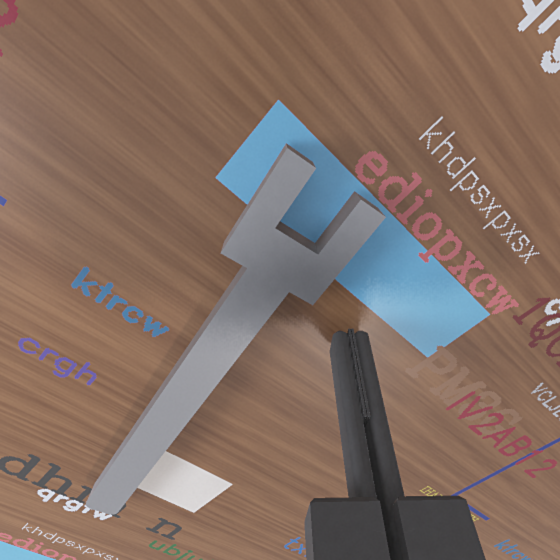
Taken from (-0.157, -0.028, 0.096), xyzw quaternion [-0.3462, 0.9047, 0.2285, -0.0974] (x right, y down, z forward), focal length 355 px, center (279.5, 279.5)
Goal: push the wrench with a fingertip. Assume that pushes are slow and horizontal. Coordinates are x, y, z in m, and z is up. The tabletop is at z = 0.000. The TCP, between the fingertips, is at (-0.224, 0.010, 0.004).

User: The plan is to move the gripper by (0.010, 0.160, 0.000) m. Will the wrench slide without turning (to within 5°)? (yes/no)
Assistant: yes
